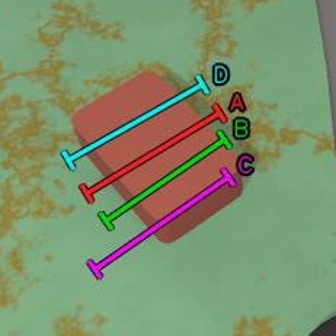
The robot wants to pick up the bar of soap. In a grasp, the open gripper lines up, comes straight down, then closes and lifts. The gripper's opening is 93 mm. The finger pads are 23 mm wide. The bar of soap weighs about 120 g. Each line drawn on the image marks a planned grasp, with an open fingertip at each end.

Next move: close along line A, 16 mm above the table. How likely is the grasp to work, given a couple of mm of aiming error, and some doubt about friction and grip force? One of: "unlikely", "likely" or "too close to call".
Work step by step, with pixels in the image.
Open fingertips: [86, 193] and [219, 113]
Way in: clear.
The fingers overlap it by 12 mm from their tips.
Width at the pads: 60 mm
Once gripped, the pads press on it head-on.
Weight: about 120 g
Center of mass: [157, 154], 1 mm horizontally from the middle of where it's gripped
The pads can hold that.
Answer: likely
